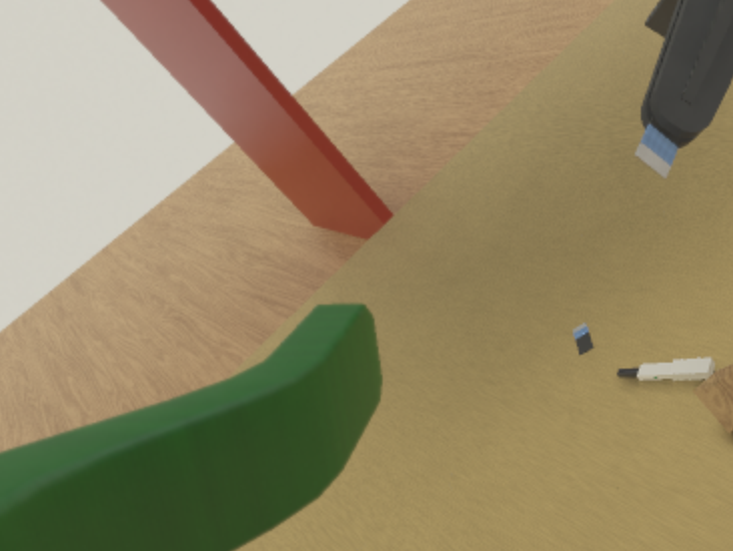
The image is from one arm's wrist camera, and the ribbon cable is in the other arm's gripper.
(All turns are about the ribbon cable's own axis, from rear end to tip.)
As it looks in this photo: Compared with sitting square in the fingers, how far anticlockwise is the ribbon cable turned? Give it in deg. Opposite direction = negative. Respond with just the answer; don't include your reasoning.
-14
